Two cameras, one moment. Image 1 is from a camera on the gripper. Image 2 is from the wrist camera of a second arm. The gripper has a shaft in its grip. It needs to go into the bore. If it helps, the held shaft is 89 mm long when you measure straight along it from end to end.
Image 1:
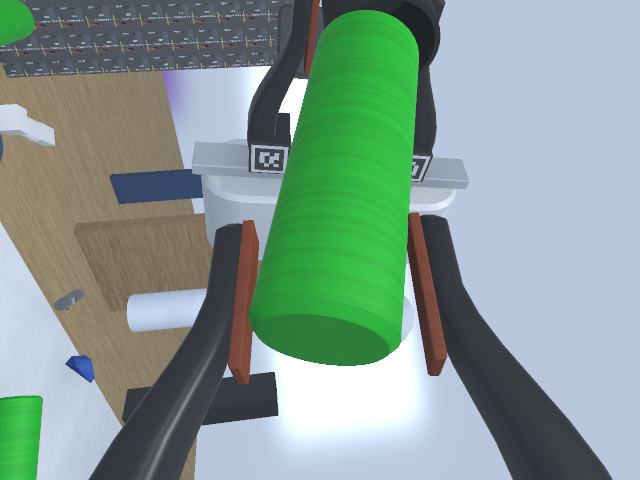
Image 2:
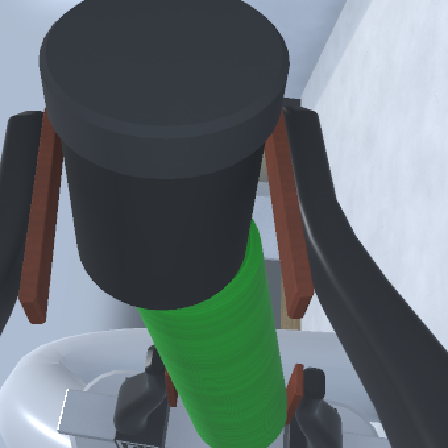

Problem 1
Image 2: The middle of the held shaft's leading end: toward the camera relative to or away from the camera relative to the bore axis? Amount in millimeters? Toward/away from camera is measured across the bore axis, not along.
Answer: Away, 0.4 mm
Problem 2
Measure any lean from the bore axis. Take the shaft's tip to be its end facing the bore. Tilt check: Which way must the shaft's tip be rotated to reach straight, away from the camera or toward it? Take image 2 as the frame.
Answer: The tip must be rotated 2° away from the camera.
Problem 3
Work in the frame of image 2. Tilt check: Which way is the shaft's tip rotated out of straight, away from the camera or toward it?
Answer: The tip is rotated 2° toward the camera.
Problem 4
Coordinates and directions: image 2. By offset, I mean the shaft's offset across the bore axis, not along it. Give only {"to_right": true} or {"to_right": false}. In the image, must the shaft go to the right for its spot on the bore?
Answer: {"to_right": false}
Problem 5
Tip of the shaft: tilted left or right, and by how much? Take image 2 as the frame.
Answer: Left by 12°
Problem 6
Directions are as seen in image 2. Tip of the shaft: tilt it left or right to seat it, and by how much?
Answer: Right by 12°
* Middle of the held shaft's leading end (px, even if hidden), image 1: (367, 54)
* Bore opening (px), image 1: (383, 48)
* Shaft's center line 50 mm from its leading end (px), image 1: (346, 186)
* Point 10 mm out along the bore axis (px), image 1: (387, 71)
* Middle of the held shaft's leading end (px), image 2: (187, 243)
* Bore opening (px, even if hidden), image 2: (162, 233)
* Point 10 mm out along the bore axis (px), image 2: (161, 261)
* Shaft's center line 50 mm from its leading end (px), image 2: (221, 350)
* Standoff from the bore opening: 3.8 mm
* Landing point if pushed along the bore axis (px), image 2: (188, 232)
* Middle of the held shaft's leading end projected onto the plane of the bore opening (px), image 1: (366, 46)
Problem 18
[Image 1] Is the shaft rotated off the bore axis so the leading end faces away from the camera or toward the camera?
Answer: Away
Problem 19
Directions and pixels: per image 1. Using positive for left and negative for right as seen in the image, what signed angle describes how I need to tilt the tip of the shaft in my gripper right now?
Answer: 11°
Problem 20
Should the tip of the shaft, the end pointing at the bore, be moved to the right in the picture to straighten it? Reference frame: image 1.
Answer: No
